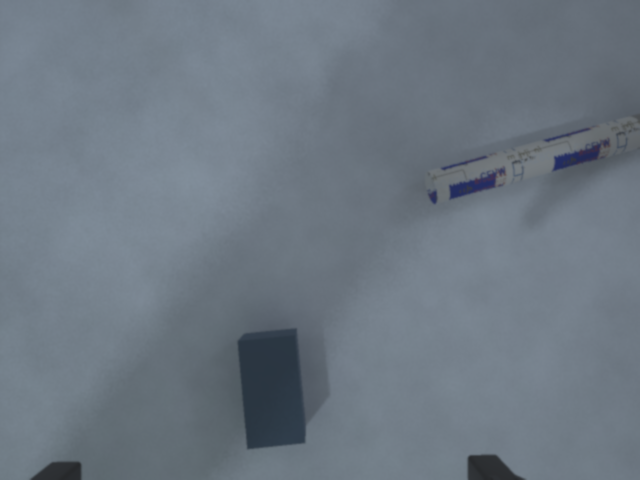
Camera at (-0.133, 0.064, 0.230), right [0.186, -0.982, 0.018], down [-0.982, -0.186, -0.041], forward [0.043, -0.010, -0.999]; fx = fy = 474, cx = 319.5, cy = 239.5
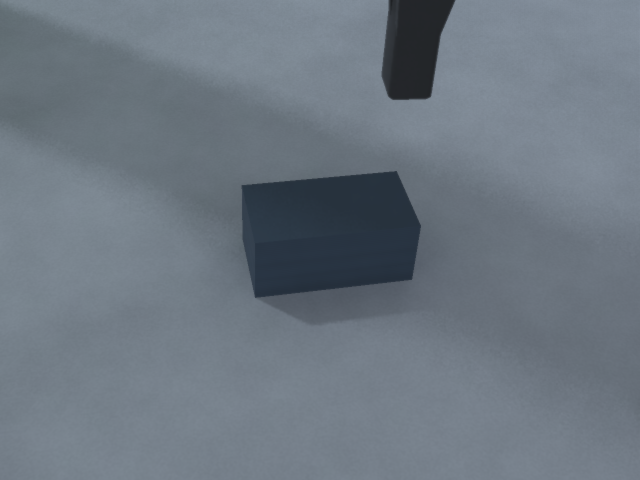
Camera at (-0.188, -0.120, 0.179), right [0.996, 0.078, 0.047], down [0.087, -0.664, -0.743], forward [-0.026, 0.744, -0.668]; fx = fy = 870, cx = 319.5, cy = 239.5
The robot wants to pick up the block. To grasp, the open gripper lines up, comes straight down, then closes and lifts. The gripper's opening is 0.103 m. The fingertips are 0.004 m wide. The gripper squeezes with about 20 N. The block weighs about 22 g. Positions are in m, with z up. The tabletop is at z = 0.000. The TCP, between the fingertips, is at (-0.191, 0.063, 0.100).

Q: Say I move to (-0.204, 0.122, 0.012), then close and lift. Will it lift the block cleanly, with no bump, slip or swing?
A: No.

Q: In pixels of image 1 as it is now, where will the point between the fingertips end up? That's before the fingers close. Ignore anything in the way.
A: (155, 390)
